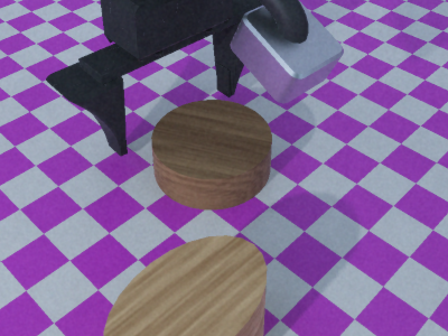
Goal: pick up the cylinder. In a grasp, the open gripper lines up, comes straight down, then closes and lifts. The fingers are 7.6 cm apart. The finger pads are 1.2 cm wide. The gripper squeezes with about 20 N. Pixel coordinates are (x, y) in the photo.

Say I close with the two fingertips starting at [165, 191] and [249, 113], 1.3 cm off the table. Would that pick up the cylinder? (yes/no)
yes
